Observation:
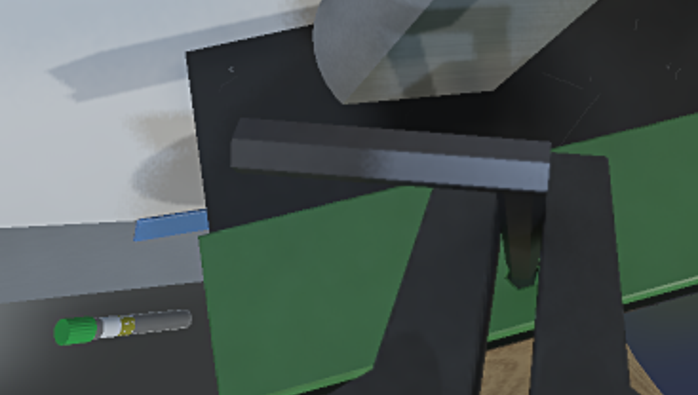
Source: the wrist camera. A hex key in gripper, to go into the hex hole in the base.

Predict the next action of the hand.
Turn the hex key 19° counterclockwise, as seen from its tail end. Then guide it straight in.
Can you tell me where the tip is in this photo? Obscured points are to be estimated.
(522, 264)
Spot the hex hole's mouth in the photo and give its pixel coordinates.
(522, 272)
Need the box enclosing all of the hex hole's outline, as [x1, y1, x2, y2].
[507, 256, 537, 288]
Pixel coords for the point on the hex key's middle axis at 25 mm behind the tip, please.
(521, 243)
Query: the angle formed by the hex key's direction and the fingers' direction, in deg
47
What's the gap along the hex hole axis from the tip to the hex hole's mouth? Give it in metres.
Hard to tell when looking along the axis: roughly 0.0040 to 0.0250 m. A look from the side would help.
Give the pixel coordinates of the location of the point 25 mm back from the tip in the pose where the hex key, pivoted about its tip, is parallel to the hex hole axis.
(522, 243)
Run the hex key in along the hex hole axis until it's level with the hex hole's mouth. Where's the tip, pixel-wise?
(522, 272)
